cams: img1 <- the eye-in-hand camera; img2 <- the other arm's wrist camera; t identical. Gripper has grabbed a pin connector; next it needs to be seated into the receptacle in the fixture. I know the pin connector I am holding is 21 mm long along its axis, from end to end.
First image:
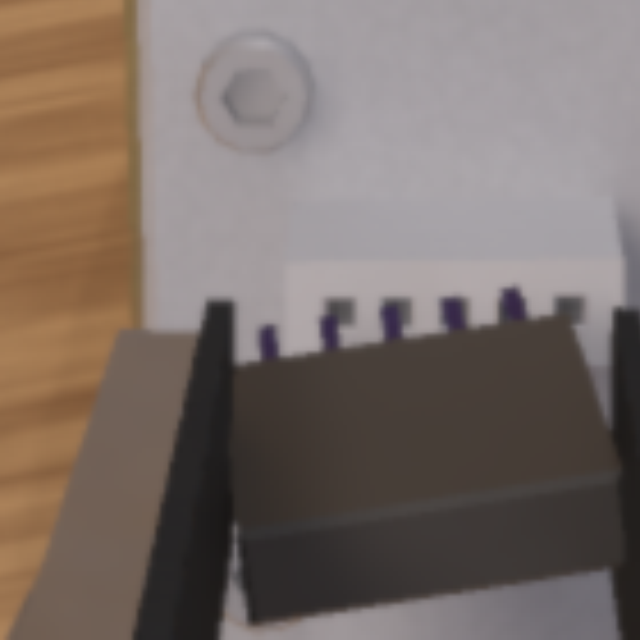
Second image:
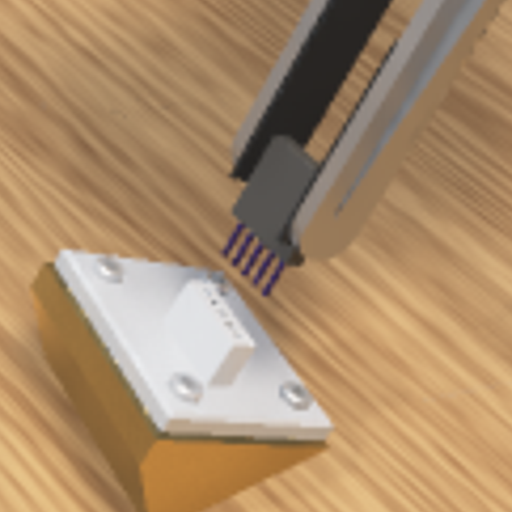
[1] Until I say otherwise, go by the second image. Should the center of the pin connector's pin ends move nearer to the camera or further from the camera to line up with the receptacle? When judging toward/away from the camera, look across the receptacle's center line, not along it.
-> further
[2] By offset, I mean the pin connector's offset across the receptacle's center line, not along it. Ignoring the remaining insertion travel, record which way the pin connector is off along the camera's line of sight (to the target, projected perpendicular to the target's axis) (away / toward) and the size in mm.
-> Toward, 4 mm
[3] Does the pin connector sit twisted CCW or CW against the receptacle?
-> It sits twisted 7° CCW.
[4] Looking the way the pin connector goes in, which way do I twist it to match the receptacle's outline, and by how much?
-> Clockwise, 7°
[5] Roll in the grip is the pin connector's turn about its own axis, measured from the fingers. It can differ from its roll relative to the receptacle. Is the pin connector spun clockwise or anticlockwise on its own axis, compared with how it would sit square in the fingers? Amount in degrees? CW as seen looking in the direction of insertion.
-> 8° anticlockwise
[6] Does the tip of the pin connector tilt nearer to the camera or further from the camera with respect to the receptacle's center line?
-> nearer
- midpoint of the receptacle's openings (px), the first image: (454, 313)
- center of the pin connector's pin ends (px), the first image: (389, 315)
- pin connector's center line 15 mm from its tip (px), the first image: (422, 479)
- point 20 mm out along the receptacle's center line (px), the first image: (460, 506)
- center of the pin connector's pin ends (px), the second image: (244, 275)
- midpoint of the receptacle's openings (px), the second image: (222, 313)
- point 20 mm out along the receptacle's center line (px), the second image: (287, 210)
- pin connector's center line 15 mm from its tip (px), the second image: (293, 191)
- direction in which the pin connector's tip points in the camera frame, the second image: [-0.50, 0.84, 0.21]
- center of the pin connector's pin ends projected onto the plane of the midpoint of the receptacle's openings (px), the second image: (213, 323)
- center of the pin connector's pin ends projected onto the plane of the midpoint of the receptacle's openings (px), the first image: (391, 237)
